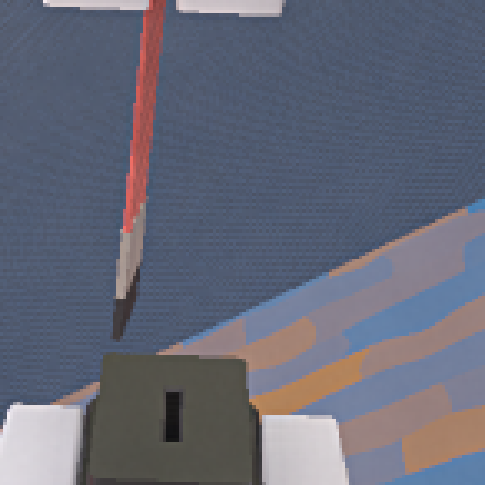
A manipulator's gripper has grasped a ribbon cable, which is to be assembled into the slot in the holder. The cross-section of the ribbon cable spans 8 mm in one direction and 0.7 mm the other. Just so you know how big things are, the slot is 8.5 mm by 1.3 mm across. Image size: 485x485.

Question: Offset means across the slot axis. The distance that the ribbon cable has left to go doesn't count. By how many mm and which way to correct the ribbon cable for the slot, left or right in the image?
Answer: 4.5 mm right

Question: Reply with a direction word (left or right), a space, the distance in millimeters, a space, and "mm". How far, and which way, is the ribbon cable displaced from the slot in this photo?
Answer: left 4.5 mm

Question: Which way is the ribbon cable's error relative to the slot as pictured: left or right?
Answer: Left

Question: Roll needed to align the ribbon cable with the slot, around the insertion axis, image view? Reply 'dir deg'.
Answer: ccw 8

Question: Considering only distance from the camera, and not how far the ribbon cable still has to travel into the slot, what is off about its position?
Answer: It is too far from the camera

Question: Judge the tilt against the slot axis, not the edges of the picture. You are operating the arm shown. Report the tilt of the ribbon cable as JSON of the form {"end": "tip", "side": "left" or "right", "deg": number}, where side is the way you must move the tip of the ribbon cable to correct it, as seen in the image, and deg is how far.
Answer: {"end": "tip", "side": "right", "deg": 4}

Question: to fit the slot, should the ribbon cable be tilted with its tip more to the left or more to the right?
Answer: right

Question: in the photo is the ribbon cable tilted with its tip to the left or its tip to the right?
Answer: left
